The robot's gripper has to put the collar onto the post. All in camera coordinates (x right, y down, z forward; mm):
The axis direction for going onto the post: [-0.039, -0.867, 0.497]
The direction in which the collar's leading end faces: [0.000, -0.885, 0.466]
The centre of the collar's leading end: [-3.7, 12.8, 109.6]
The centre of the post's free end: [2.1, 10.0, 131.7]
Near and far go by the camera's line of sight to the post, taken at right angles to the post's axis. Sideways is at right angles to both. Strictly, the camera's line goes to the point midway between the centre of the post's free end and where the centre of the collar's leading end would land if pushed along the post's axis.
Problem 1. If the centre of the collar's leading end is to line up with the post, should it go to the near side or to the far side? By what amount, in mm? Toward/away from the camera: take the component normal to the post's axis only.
Far side, 17.8 mm
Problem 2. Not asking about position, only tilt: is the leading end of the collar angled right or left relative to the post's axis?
Right
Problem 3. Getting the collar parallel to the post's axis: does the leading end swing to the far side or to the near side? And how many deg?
Far side, 2°
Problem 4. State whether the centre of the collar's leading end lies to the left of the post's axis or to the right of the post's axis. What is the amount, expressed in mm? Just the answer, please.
Left, 6.2 mm
